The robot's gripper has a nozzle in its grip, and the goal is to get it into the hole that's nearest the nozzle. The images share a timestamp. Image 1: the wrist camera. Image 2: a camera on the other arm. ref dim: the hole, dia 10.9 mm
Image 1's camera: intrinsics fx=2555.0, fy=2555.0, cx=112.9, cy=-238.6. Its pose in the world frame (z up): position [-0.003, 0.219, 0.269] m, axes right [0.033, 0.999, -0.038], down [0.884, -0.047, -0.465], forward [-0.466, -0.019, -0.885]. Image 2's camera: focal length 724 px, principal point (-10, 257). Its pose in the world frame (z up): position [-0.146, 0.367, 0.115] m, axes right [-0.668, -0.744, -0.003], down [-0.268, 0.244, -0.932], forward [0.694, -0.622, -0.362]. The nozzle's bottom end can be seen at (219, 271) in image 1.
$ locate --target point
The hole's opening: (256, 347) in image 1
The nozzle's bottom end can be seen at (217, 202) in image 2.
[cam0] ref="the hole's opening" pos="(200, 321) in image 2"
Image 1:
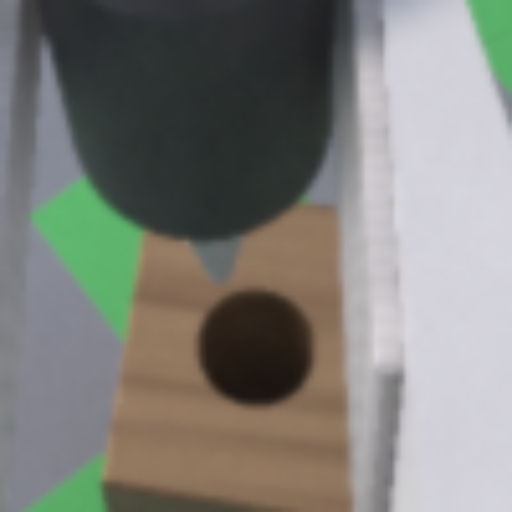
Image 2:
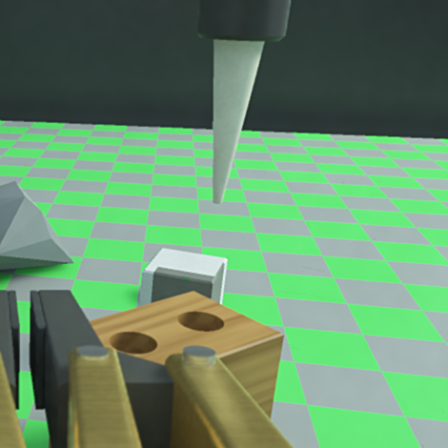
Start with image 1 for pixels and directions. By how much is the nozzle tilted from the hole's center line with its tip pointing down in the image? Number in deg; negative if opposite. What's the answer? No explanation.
0
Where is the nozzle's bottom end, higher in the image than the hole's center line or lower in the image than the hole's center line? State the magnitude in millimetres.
lower, 1 mm
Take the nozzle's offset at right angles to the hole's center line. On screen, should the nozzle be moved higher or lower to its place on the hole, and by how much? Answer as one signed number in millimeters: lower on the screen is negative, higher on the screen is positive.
+1 mm
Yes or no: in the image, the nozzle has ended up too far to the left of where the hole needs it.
Yes
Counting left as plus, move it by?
-3 mm
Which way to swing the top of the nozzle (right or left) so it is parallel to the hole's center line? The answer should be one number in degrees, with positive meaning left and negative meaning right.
-2
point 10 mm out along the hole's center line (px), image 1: (257, 317)
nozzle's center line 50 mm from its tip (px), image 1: (193, 45)
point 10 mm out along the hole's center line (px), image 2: (204, 282)
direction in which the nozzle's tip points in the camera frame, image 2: [-0.02, 0.94, 0.34]
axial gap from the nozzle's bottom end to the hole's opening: 29 mm
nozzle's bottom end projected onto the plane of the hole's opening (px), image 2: (204, 315)
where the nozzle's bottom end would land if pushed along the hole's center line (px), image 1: (220, 362)
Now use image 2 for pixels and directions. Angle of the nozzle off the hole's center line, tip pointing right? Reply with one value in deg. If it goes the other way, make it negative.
-1
